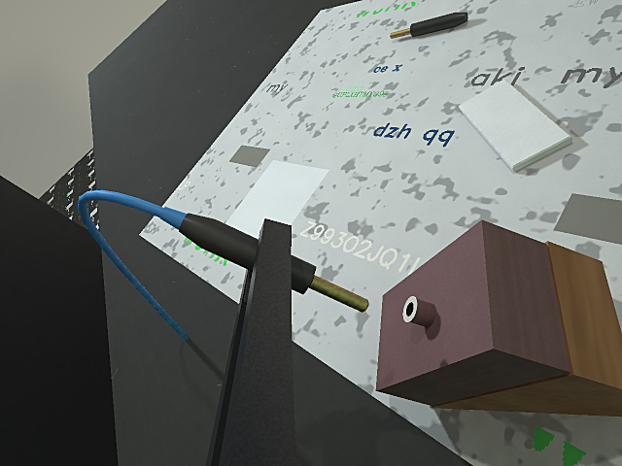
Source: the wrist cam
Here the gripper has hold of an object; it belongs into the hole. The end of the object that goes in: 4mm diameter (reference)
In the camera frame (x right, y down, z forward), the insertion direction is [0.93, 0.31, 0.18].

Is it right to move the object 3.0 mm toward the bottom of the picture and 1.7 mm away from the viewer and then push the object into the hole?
No. That move goes the wrong way. Swing the object's tail end 7° toward the bottom of the picture and 3° toward the viewer, pivoting on its leading end. Move the object 3.0 mm toward the top of the picture and 1.7 mm away from the viewer. Then slide it straight in.
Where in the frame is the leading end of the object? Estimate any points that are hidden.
(366, 306)
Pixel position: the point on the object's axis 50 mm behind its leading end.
(202, 231)
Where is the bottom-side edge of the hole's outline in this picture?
(408, 316)
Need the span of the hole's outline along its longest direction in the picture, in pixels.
15 px
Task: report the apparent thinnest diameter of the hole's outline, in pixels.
7 px
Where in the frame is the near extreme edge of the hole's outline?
(413, 310)
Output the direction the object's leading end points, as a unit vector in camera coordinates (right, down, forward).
[0.90, 0.43, 0.11]
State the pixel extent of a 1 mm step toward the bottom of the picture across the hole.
3.4
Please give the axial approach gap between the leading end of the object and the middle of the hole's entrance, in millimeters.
13.9 mm
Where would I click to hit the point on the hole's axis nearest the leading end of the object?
(367, 295)
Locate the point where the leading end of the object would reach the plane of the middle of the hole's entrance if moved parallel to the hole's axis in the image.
(409, 320)
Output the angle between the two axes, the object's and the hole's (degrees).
8°
